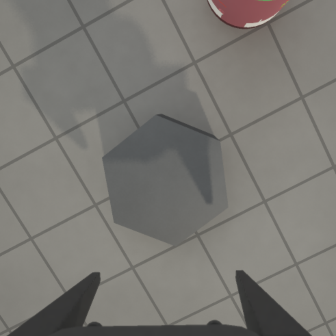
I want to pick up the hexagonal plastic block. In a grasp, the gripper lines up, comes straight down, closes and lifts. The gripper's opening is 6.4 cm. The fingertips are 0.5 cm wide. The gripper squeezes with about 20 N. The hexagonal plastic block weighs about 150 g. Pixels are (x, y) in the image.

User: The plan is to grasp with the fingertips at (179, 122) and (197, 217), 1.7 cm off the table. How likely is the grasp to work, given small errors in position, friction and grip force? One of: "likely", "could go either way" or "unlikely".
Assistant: unlikely
